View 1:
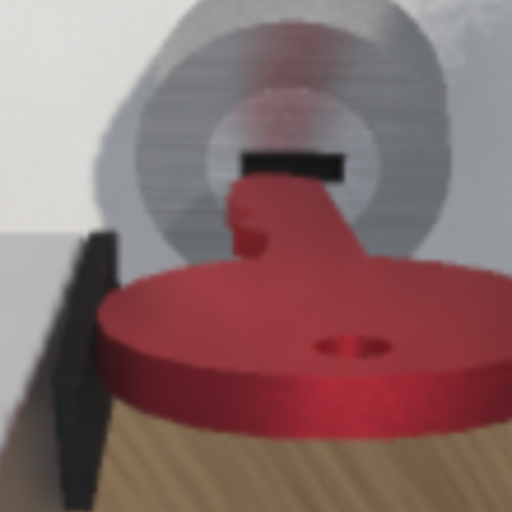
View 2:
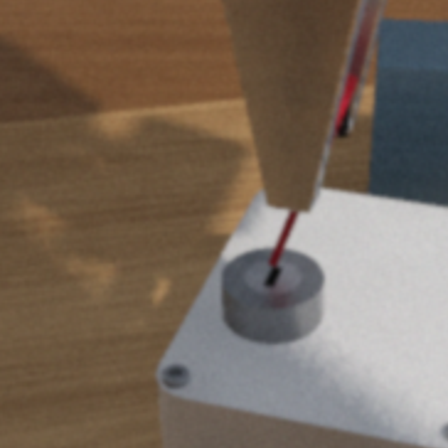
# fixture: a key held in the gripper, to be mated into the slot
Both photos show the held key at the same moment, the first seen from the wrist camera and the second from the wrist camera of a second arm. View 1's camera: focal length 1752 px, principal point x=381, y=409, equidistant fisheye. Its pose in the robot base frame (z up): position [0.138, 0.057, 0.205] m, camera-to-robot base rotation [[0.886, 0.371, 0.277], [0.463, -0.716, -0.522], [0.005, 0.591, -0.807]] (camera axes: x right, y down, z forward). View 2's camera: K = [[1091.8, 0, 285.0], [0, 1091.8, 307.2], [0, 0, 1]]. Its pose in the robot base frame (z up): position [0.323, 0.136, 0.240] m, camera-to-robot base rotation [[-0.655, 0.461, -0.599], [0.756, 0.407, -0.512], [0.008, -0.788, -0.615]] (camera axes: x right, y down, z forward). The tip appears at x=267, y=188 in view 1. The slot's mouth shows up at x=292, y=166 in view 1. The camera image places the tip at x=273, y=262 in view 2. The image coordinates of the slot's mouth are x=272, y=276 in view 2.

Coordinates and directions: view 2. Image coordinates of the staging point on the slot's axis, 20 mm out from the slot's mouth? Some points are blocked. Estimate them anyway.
x=273, y=207
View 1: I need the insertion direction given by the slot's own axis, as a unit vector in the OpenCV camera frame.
[0.00, -0.59, 0.81]
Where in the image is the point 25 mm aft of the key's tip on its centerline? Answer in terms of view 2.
x=303, y=191
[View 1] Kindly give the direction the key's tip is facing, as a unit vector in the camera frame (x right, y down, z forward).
[-0.15, -0.31, 0.94]
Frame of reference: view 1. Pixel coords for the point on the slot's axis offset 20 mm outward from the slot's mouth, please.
x=281, y=303
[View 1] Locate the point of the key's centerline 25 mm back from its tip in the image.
x=299, y=260
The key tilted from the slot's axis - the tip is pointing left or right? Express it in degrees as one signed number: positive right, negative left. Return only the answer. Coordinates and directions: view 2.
-15
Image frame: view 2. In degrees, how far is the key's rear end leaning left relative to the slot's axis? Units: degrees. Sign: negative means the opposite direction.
-15
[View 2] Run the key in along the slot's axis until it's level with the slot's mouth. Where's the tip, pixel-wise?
x=273, y=272
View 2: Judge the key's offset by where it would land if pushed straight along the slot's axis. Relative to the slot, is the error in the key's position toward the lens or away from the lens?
Away from the lens
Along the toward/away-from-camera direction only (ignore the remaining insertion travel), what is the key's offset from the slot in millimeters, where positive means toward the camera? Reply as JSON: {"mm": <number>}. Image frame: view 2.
{"mm": -2}
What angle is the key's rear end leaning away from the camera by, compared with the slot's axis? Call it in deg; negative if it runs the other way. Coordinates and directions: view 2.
-13
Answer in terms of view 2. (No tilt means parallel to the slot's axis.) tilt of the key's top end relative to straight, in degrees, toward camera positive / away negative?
+13°
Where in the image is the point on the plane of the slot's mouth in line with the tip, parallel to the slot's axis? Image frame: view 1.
x=268, y=170
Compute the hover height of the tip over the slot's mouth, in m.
0.003
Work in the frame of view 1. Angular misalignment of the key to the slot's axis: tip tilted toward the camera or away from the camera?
away
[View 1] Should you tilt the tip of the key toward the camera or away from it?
toward
